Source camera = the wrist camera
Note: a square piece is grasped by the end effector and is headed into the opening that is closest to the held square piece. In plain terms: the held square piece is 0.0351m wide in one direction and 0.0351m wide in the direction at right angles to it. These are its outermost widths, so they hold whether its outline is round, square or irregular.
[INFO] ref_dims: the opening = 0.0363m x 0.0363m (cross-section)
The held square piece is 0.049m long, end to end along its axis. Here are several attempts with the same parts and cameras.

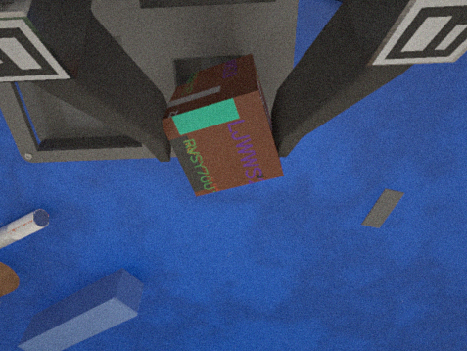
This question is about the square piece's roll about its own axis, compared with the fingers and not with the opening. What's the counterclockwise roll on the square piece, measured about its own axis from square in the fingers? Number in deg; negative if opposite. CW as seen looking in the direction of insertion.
+17
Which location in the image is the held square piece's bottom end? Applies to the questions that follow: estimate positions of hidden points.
x=227, y=98
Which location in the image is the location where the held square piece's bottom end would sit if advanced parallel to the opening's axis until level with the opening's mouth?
x=227, y=92

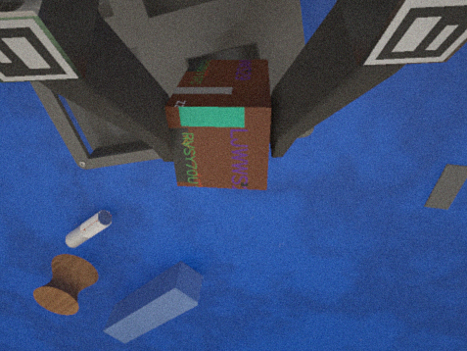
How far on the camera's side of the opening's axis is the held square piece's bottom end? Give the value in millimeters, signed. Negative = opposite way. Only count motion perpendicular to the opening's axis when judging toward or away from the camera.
+0.8
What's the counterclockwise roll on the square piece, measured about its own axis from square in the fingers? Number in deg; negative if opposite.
0
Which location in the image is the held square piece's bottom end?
x=230, y=94
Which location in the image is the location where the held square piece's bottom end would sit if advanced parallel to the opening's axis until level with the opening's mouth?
x=232, y=85

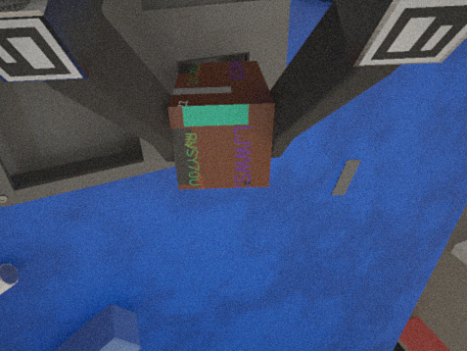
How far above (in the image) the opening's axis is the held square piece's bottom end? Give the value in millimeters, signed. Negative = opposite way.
+0.3
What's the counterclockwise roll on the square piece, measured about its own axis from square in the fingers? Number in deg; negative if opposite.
-1
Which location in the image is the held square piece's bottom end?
x=220, y=97
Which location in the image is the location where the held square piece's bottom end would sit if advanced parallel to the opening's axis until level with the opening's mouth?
x=216, y=92

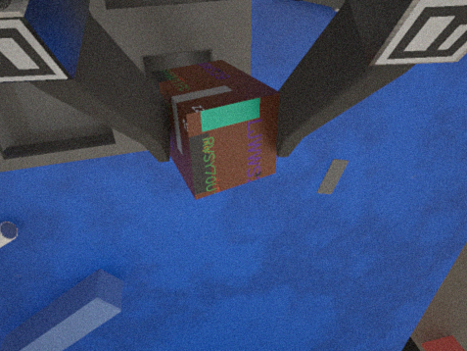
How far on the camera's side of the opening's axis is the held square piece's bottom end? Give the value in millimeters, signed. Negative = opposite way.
+0.5
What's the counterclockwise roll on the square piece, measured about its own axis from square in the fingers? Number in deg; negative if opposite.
0
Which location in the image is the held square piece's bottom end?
x=190, y=100
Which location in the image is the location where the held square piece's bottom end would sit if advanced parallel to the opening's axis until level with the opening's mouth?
x=185, y=84

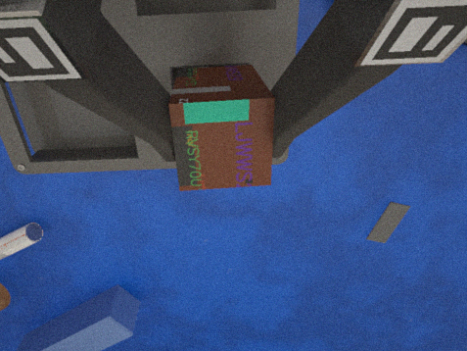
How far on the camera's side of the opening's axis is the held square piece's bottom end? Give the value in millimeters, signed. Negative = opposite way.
+0.8
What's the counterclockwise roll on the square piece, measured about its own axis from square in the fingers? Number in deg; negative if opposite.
0
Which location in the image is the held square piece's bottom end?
x=217, y=101
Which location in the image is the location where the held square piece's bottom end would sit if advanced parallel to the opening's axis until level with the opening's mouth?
x=217, y=101

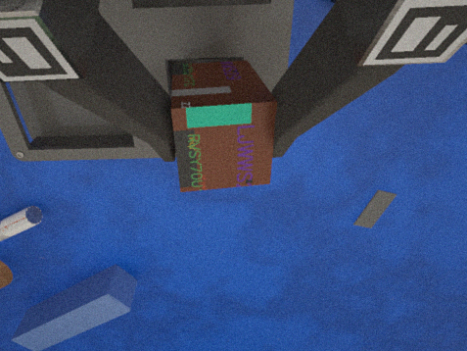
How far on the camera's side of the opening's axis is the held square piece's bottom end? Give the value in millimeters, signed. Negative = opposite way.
+1.3
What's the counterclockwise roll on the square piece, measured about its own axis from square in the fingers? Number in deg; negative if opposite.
-1
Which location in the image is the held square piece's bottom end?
x=211, y=97
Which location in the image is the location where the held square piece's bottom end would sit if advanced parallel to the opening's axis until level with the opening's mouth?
x=211, y=92

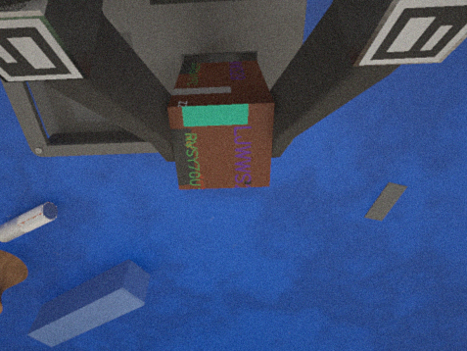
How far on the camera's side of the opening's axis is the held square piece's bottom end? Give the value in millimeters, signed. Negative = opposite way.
-0.3
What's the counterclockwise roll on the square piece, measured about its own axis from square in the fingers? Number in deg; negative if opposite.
0
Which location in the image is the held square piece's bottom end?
x=220, y=96
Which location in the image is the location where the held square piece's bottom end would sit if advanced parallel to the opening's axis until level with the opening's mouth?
x=220, y=89

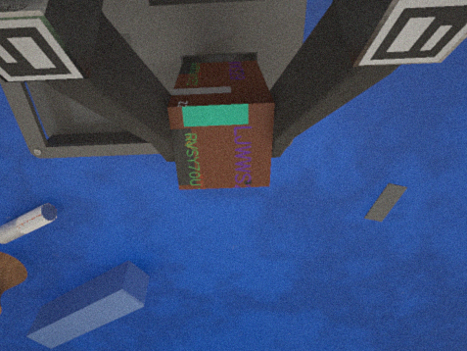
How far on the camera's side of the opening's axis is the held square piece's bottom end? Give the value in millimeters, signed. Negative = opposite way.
0.0
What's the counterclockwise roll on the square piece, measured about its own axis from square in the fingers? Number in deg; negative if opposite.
0
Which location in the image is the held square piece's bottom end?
x=220, y=97
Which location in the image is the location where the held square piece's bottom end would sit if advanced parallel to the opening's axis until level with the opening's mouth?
x=220, y=90
